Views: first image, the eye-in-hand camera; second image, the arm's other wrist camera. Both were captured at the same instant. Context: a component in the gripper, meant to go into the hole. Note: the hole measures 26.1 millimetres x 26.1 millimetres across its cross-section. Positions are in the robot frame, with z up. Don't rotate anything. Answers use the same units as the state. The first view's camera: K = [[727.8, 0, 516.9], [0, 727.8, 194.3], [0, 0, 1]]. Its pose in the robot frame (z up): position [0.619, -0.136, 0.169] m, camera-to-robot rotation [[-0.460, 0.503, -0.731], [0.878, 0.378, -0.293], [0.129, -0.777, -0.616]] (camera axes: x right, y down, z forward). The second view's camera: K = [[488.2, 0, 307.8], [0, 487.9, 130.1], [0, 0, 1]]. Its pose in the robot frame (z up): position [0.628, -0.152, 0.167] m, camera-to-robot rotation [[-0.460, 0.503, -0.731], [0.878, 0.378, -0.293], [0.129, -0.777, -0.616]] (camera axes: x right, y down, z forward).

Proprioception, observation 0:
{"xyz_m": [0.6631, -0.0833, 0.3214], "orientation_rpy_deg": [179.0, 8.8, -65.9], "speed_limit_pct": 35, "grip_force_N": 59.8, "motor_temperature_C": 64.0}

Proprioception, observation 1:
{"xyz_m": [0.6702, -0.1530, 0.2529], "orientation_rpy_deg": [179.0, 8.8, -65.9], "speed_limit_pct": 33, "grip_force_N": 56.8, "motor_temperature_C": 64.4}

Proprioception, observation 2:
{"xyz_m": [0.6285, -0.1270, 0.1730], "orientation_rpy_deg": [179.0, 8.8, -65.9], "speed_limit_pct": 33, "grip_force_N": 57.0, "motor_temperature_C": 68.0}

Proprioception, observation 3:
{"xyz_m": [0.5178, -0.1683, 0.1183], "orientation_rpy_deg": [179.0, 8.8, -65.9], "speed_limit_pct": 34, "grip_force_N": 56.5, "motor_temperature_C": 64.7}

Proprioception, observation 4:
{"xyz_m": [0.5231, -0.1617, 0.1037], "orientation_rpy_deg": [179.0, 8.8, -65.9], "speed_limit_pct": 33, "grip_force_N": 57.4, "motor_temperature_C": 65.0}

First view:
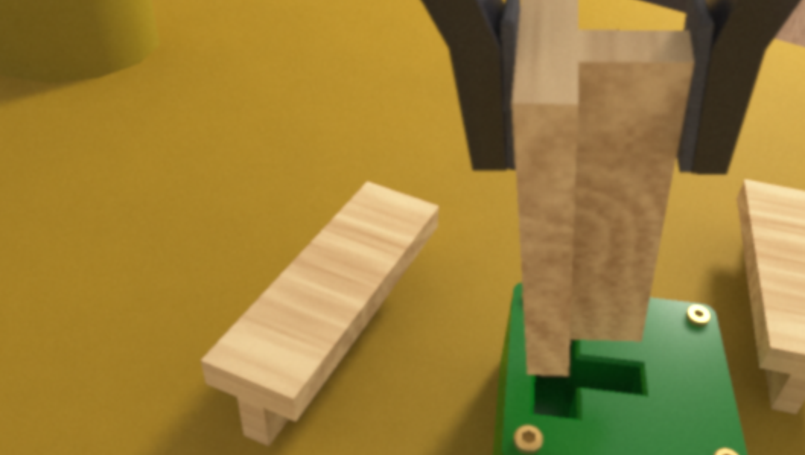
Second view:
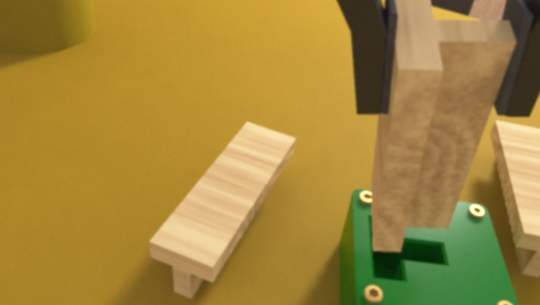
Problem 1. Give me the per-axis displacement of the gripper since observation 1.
[-0.1471, -0.0087, -0.1492]

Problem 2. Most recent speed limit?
33%

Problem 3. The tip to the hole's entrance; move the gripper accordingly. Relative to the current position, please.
[-0.0025, 0.0035, -0.0169]
